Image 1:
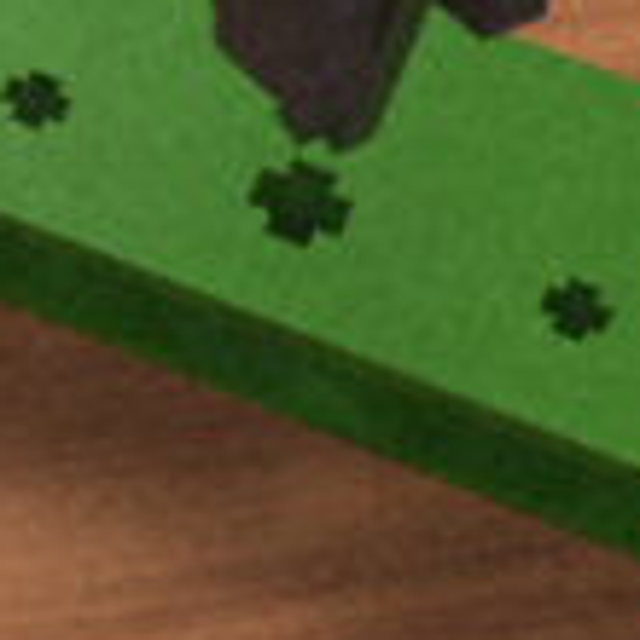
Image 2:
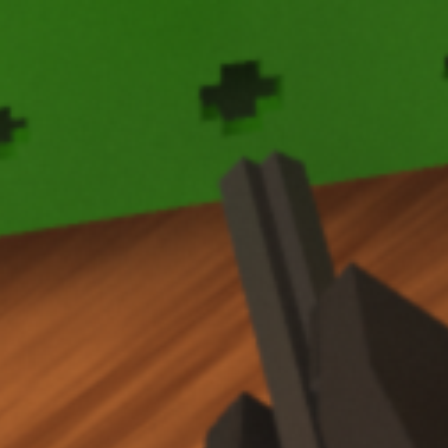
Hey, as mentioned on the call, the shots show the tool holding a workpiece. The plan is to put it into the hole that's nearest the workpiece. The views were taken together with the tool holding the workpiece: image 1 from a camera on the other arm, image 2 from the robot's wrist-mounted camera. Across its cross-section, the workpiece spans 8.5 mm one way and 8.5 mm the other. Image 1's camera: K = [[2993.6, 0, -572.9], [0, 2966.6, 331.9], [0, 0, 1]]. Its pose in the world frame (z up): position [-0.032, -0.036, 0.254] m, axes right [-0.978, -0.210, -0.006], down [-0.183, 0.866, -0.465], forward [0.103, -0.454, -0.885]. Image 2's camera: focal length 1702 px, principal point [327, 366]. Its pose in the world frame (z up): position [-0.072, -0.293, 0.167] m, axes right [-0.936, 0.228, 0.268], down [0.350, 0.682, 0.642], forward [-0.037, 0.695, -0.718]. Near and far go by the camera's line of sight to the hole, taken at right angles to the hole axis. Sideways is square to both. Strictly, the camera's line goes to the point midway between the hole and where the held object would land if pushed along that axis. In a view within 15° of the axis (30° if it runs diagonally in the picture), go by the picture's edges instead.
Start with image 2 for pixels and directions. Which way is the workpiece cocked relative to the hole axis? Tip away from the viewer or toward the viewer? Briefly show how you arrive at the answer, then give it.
Tip at [262, 182]
20 mm back along its center line: [303, 337]
If it were straight, that would be at [315, 305]
The difference has a component of 28.5 px away from the viewer
At about 7.96 px/mm, that's 28.5 / 7.96 = 3.6 mm
Its tail end leans asin(3.6 / 20) = 10° that way, so its tip points toward the viewer
Answer: Toward
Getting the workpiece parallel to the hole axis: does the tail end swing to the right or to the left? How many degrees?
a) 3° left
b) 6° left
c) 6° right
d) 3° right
c
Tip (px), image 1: [328, 109]
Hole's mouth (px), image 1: [301, 202]
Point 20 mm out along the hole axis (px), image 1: [359, 86]
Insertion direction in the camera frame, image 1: [0.01, 0.47, 0.89]
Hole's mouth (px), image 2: [241, 98]
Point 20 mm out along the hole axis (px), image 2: [288, 206]
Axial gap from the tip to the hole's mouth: 15.3 mm
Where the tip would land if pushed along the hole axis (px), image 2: [227, 101]
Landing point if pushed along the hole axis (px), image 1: [284, 197]
